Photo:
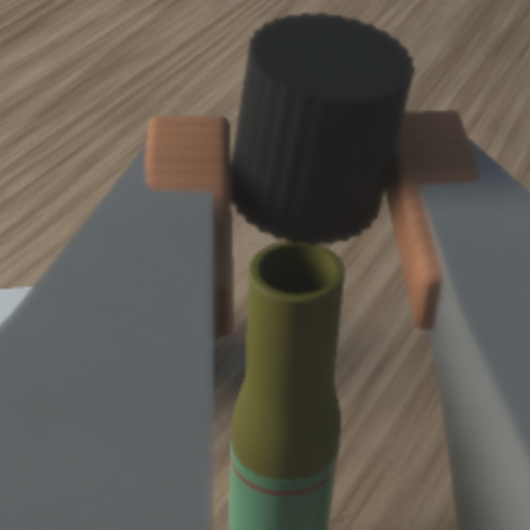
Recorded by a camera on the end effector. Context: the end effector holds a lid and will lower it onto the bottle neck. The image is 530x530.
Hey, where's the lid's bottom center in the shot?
[304, 194]

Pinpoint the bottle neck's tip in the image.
[296, 268]

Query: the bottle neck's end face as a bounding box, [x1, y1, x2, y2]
[248, 238, 344, 300]

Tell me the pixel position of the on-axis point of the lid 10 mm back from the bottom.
[319, 118]

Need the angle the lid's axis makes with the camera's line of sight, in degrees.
51

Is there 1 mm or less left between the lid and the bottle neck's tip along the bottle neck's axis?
No

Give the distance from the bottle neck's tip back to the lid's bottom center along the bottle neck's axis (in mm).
14

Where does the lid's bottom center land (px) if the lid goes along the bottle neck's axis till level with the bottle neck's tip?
[298, 288]

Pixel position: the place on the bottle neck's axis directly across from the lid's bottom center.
[302, 174]

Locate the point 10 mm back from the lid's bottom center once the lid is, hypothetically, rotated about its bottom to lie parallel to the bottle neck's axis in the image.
[308, 116]

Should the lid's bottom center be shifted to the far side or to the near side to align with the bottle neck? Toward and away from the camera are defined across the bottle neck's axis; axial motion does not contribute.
Far side

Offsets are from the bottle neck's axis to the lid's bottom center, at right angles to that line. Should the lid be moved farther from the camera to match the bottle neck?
Yes

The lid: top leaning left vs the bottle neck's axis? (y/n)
No
